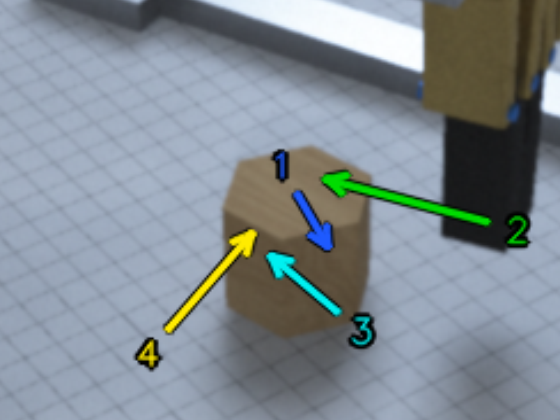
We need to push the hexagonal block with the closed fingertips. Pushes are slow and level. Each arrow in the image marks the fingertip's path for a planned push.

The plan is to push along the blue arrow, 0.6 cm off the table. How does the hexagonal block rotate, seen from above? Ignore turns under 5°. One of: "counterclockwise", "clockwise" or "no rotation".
clockwise
